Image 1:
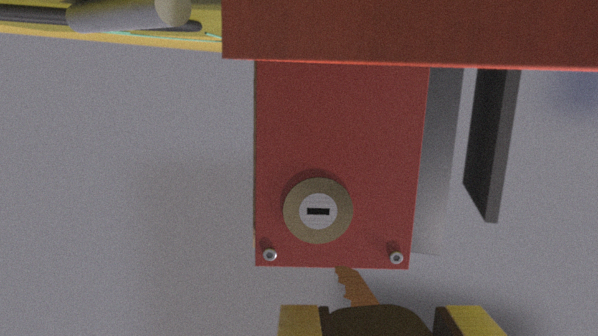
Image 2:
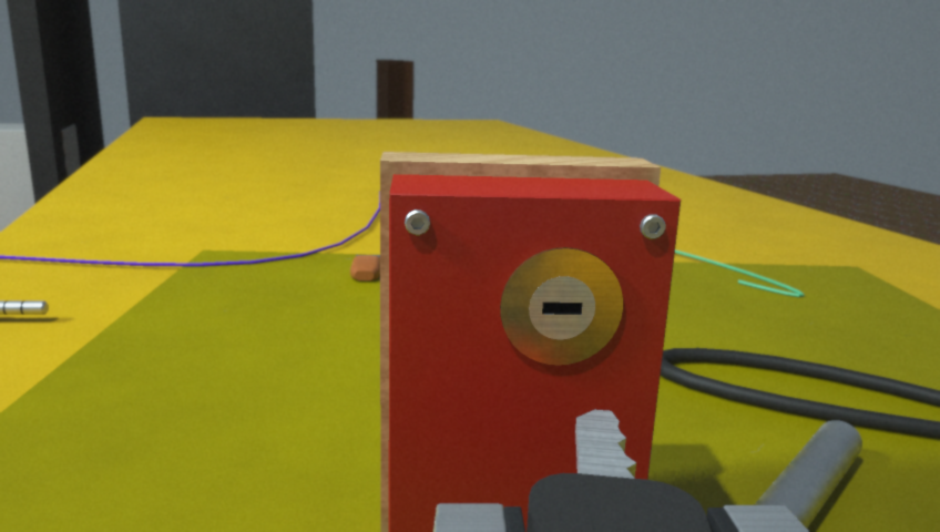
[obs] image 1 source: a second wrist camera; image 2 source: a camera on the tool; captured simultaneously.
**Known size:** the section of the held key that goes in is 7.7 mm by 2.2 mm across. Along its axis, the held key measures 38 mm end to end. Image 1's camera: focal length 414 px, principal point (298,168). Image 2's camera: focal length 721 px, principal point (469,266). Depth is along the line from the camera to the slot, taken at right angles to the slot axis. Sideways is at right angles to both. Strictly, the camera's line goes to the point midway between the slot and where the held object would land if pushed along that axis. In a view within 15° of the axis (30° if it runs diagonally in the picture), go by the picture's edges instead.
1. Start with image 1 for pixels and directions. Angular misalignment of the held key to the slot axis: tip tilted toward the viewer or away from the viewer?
Toward

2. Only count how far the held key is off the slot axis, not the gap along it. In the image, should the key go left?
Yes

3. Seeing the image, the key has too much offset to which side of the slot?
The right
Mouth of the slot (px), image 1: (318,211)
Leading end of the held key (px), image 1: (338,269)
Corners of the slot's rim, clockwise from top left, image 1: (306,207), (329,208), (329,215), (306,214)
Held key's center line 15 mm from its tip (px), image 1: (358,303)
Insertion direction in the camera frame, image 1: [-0.01, -0.24, 0.97]
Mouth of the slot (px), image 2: (562,308)
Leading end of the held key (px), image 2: (602,417)
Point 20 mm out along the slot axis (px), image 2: (583,346)
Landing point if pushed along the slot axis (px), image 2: (549,311)
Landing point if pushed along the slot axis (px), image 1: (325,210)

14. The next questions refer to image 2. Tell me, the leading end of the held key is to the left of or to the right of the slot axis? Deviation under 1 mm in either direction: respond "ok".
Left

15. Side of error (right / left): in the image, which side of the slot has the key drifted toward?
Left
